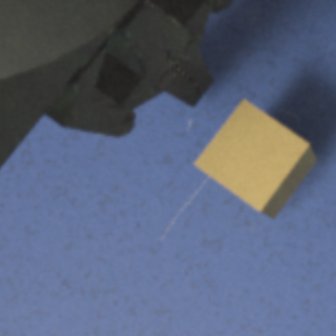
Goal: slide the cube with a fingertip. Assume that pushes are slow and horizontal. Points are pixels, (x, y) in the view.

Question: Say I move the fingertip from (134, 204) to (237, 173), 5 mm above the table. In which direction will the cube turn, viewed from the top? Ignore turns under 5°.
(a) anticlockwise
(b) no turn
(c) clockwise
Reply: c
